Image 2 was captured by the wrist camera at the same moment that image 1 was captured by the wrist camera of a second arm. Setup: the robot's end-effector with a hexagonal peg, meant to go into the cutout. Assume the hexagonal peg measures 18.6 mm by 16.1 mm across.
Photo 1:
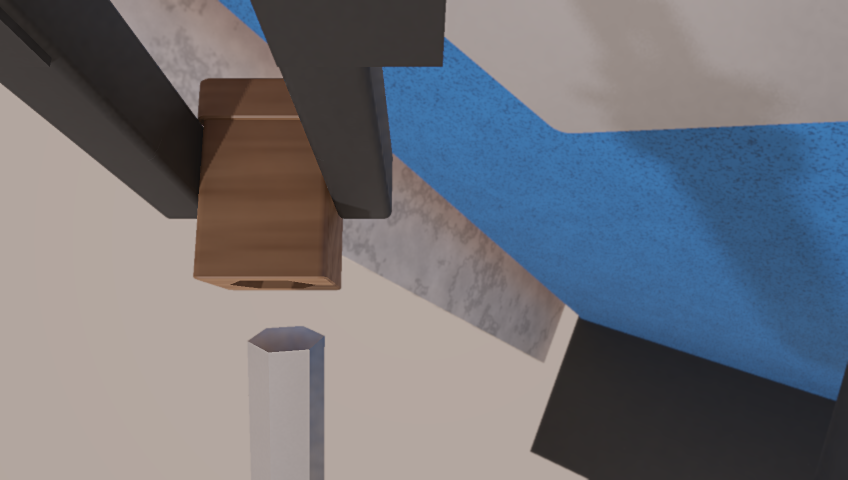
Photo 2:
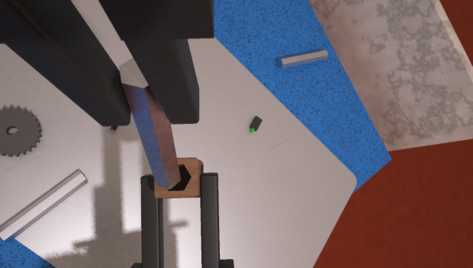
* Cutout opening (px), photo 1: (273, 284)
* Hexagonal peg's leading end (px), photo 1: (286, 338)
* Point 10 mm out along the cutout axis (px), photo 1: (271, 325)
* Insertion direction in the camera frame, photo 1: [0.00, -0.98, 0.18]
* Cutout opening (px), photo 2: (176, 177)
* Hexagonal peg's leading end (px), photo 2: (167, 176)
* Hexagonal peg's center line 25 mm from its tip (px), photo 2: (163, 159)
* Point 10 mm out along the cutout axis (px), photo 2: (174, 177)
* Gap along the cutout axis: 13.2 mm
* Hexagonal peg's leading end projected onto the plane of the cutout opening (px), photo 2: (170, 177)
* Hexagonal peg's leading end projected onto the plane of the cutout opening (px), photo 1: (288, 284)
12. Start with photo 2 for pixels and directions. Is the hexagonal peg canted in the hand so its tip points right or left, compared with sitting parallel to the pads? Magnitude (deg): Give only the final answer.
4 degrees left
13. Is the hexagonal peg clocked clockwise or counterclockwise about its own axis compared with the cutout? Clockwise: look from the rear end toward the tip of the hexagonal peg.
Clockwise
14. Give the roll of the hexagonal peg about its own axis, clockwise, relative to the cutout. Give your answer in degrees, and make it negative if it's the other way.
17
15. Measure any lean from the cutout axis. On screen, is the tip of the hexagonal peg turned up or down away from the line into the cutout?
down
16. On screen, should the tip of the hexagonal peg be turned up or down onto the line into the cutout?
up
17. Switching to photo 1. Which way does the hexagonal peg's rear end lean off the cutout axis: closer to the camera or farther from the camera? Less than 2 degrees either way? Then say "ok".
Farther
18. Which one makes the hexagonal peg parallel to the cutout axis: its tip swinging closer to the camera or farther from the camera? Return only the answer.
Farther
